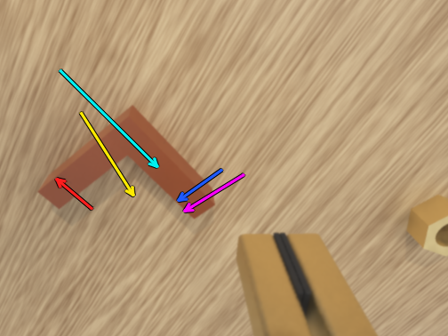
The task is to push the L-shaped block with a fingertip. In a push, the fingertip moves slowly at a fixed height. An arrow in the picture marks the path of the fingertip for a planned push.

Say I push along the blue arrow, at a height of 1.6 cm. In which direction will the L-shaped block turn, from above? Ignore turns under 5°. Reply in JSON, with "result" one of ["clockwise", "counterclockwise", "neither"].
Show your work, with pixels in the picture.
The push goes from (221, 170) to (178, 200).
In the picture, it goes mostly left.
The center of mass is at (130, 164). Projected to the push's height, it's at (129, 168).
The push's line passes below the center of mass.
Pushing left, below the center of mass, turns it clockwise.
Answer: {"result": "clockwise"}
